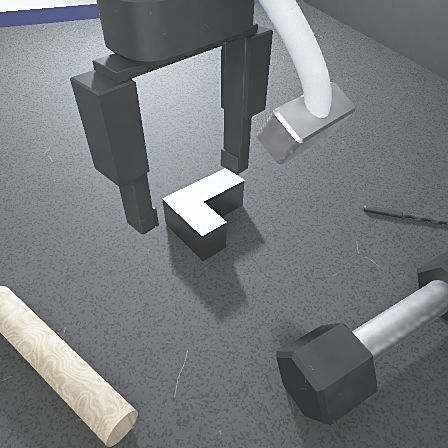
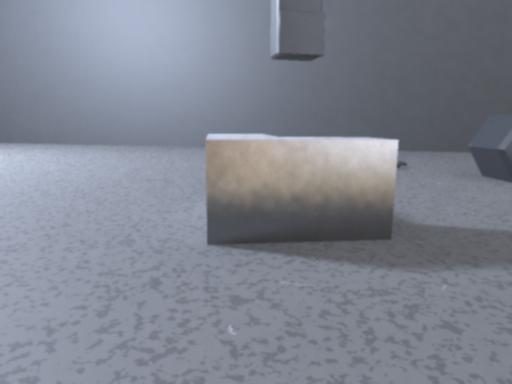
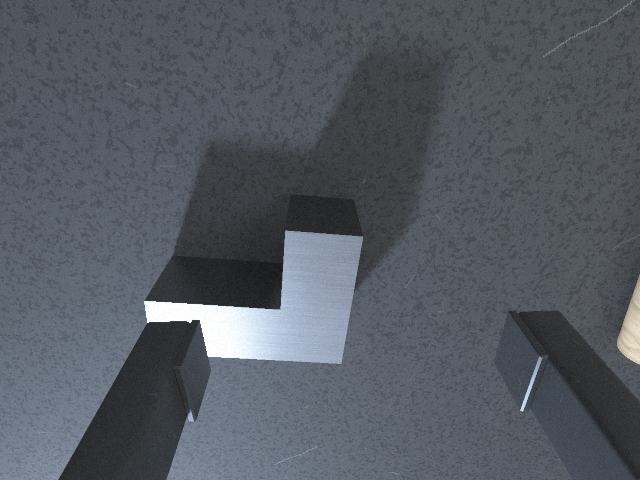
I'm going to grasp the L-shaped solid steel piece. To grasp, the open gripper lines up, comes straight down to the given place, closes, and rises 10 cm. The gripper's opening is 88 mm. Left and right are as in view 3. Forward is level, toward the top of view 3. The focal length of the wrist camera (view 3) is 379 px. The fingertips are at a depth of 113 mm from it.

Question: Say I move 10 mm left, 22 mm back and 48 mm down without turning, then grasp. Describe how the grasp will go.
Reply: A finger hits the L-shaped solid steel piece on the way in.

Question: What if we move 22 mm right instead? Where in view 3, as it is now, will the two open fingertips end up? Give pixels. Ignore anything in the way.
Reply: (280, 344) and (572, 336)

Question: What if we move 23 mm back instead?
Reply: (216, 396) and (484, 389)

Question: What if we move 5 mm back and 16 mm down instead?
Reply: (219, 322) and (476, 315)

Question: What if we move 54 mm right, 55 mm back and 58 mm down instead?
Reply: (357, 341) and (530, 336)
